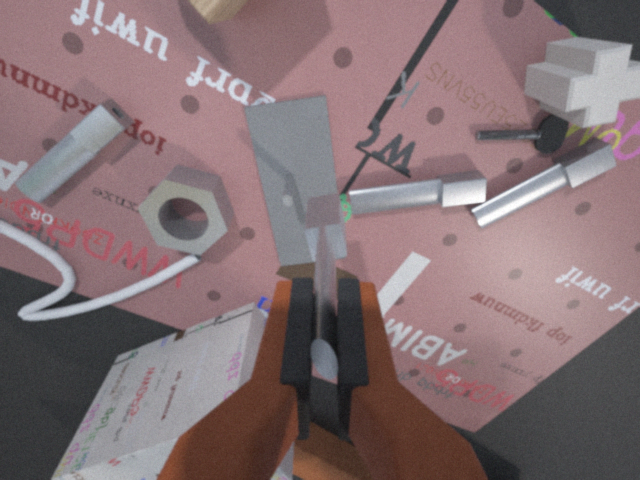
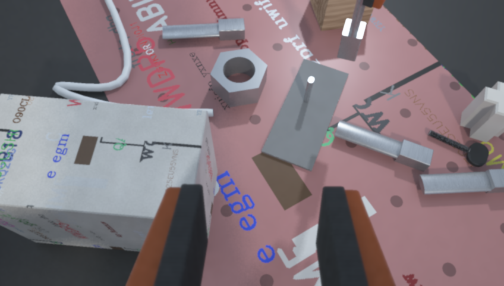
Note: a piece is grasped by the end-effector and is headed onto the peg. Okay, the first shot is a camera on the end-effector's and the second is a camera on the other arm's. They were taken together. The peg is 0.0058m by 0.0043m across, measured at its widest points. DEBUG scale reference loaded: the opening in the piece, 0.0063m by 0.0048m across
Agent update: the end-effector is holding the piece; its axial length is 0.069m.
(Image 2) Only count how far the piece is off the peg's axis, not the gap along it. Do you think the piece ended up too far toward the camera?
No
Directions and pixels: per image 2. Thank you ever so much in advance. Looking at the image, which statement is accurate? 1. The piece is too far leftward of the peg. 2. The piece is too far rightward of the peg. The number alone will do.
2
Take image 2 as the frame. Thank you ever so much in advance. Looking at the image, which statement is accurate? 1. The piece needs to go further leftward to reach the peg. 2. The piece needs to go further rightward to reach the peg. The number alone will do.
1
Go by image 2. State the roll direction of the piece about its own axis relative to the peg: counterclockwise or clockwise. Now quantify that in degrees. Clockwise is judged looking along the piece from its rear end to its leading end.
Counterclockwise, 5°
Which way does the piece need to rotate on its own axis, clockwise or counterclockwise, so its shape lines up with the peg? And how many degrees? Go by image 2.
Clockwise, 5°
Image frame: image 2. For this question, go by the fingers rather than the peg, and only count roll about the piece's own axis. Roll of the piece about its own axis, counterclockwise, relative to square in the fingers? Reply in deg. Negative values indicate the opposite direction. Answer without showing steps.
12
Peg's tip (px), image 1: [287, 200]
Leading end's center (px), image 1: [326, 210]
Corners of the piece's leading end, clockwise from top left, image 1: [307, 197], [338, 192], [345, 222], [315, 227]
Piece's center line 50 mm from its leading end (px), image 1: [325, 302]
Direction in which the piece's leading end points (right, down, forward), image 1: [0.02, -0.56, 0.83]
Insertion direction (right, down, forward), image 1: [-0.02, -0.53, 0.85]
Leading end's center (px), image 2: [347, 52]
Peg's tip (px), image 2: [311, 79]
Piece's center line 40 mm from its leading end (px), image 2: [360, 6]
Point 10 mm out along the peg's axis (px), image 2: [313, 71]
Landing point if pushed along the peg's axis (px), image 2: [338, 79]
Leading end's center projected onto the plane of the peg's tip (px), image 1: [324, 179]
